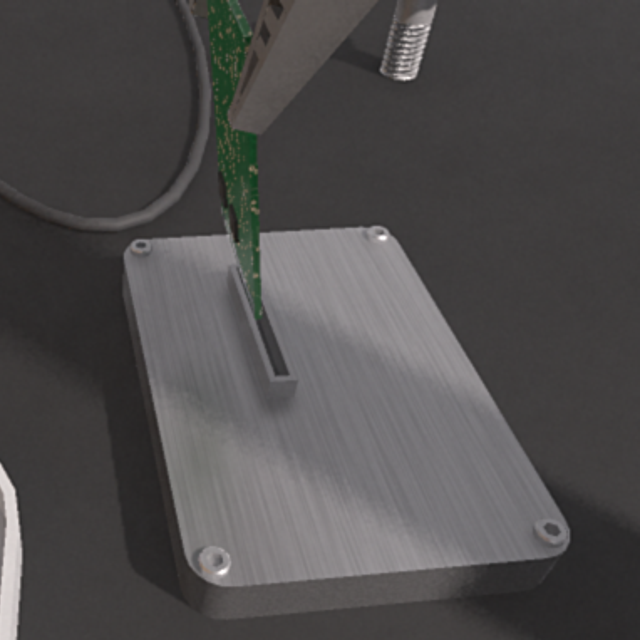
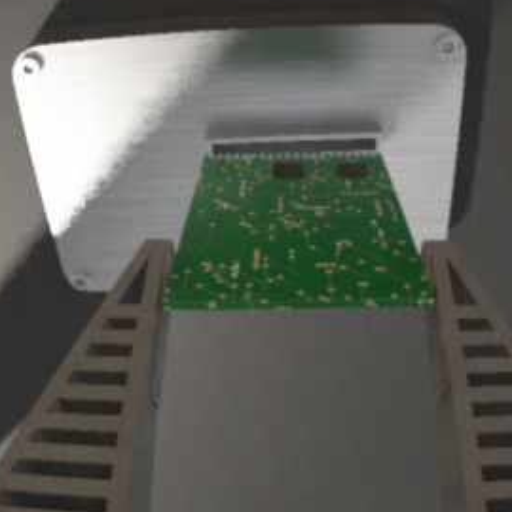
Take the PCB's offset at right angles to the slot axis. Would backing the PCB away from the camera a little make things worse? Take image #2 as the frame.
No
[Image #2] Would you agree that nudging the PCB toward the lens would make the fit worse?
Yes
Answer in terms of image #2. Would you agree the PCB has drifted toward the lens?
Yes
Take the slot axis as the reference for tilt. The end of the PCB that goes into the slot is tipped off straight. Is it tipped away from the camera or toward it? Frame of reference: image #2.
away
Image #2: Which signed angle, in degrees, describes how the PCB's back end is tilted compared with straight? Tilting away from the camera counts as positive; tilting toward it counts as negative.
-10°
